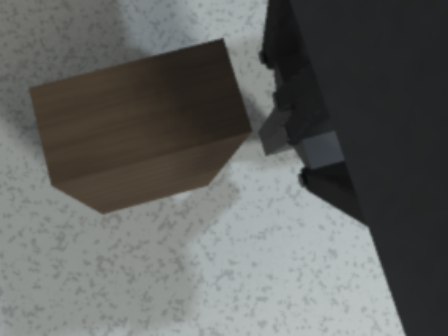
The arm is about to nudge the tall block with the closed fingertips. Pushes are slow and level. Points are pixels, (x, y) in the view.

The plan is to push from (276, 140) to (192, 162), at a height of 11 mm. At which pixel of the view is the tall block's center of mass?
(145, 151)

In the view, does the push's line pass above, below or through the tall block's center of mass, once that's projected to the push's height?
Through it

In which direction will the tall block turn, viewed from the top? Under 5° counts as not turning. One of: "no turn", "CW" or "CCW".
no turn
